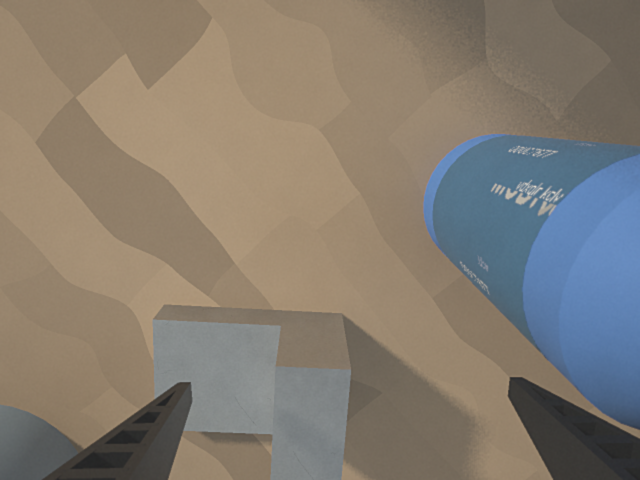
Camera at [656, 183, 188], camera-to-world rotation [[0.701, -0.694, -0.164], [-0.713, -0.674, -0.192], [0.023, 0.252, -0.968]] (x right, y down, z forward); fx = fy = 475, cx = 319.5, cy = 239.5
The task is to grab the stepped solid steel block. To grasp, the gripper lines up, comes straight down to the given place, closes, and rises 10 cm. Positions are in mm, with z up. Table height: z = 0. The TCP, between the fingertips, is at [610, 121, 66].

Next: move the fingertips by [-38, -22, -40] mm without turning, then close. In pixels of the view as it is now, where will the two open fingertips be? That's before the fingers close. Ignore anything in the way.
[194, 431] and [428, 427]

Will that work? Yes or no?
Yes

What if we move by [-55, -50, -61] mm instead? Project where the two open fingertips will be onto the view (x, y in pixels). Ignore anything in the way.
[228, 461] and [431, 457]

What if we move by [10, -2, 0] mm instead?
[218, 373] and [537, 368]
